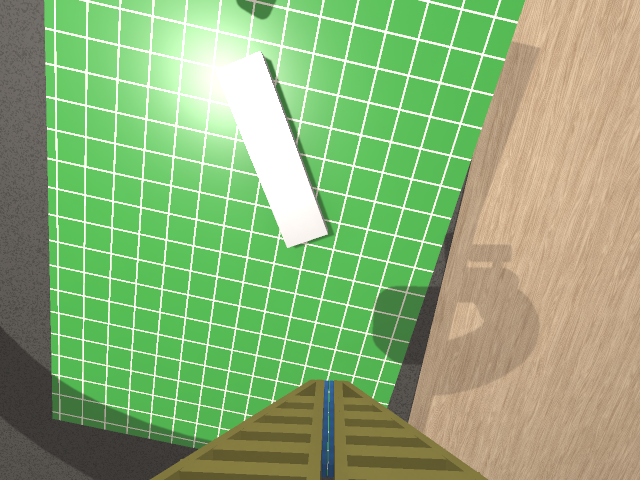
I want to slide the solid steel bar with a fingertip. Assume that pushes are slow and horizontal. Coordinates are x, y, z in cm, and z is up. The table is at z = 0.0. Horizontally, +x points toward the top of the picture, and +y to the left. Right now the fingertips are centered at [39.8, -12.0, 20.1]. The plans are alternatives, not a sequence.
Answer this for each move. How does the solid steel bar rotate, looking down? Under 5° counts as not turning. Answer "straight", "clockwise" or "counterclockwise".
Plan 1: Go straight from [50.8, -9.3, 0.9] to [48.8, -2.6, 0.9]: counterclockwise
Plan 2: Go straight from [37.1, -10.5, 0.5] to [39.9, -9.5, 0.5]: straight
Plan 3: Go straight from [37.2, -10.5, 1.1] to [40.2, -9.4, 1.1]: straight
